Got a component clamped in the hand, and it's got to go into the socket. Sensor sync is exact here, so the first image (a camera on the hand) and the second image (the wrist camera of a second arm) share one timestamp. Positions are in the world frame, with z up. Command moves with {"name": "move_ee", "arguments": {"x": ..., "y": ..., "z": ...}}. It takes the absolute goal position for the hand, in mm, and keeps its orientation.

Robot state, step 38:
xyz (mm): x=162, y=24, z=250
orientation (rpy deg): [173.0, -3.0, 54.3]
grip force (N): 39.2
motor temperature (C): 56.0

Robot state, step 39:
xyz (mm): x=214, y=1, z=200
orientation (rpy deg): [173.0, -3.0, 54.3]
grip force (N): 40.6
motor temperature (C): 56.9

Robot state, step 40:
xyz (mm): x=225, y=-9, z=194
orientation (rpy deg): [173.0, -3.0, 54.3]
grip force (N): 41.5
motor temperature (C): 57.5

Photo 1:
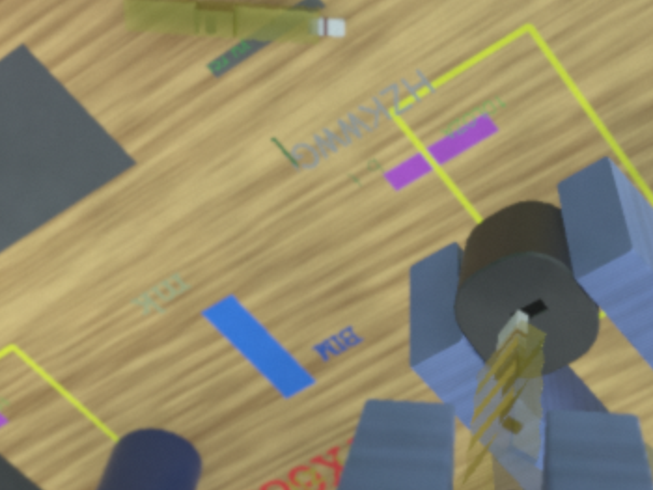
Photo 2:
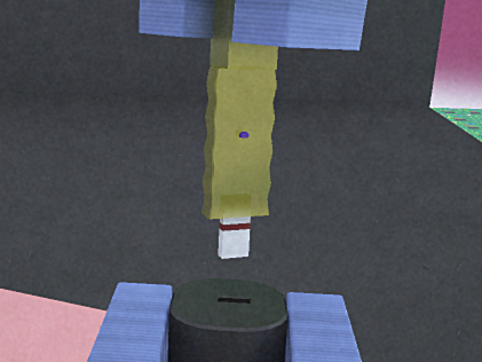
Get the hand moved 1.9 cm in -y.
{"name": "move_ee", "arguments": {"x": 225, "y": -28, "z": 194}}
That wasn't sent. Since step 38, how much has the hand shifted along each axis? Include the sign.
x=63, y=-33, z=-56
